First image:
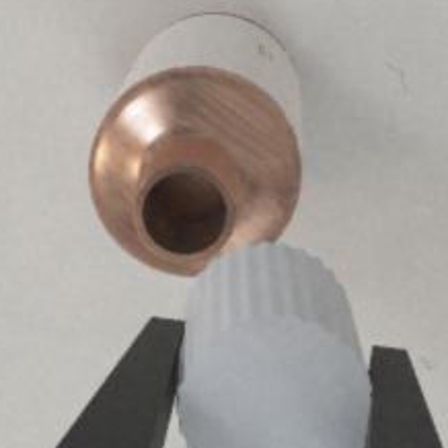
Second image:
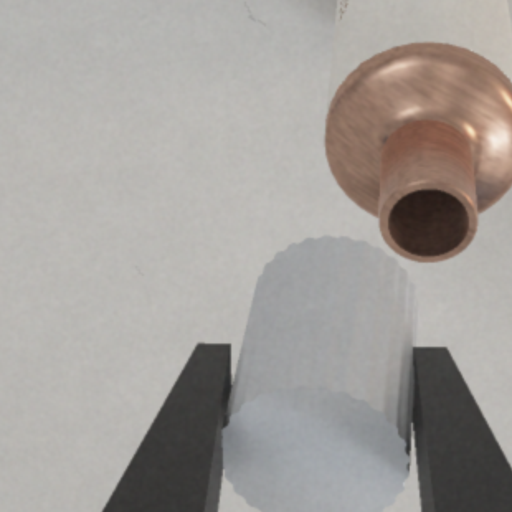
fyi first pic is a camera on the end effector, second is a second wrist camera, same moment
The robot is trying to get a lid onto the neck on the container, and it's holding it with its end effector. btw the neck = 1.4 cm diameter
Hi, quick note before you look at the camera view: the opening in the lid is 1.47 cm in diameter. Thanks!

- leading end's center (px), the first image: [266, 324]
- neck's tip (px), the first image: [184, 213]
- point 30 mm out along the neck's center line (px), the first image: [168, 276]
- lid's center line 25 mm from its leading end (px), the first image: [273, 398]
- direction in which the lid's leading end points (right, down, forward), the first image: [0.05, -0.29, 0.96]
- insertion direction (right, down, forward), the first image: [0.10, -0.28, 0.95]
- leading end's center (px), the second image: [336, 304]
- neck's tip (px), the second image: [428, 223]
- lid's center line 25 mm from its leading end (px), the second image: [316, 441]
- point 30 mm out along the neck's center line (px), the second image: [433, 355]
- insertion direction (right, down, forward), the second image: [0.08, -0.54, 0.84]
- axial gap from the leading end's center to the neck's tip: 27.4 mm
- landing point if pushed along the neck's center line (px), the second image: [343, 188]
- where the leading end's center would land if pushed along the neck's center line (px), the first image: [269, 261]
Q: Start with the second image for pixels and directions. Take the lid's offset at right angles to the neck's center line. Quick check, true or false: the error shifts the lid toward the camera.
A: True
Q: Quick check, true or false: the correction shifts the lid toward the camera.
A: False
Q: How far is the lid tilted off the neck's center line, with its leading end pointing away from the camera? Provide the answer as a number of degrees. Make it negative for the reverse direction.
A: 0.0
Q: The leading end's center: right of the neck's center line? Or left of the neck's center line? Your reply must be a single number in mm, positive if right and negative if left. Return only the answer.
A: -12.0
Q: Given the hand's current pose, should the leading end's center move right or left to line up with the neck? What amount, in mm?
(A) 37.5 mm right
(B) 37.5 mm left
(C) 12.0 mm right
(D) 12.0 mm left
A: C
